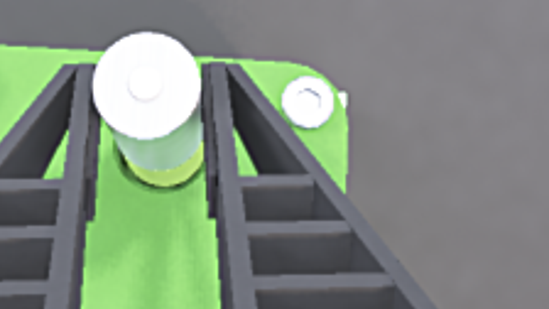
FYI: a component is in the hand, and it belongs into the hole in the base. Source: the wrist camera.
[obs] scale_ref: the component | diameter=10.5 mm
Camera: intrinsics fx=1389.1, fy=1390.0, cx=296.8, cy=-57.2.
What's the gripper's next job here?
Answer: Tilt the component's rear end 2° right and 3° up in the image, pivoting on its tip. Move the component 0.7 mm up in the image. Then push it straight in.

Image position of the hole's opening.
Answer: (162, 143)

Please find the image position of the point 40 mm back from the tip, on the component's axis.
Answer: (148, 91)

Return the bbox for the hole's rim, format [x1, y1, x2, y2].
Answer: [117, 99, 207, 187]

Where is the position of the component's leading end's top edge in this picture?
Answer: (166, 106)

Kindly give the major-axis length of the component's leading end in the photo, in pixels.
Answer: 79 px

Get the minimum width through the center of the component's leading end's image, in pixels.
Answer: 77 px

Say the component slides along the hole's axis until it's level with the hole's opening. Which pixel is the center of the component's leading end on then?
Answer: (165, 148)

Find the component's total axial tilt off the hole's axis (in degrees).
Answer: 4°
